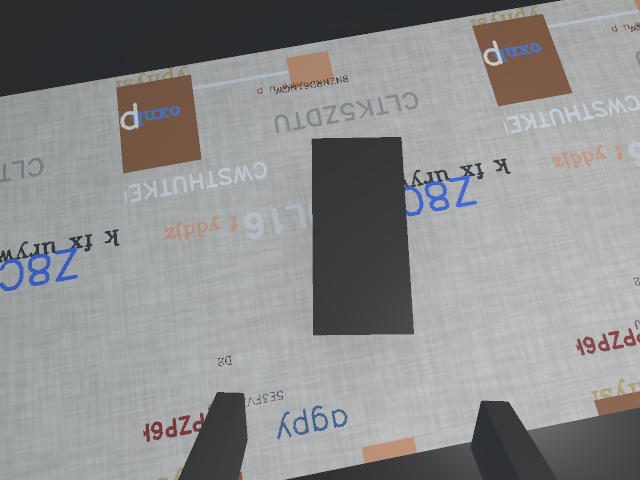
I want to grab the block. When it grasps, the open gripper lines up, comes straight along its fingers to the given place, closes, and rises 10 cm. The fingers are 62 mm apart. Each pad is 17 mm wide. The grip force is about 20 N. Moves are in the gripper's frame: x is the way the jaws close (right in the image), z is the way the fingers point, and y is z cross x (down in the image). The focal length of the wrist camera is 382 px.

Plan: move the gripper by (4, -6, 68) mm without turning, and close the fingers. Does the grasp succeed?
No.
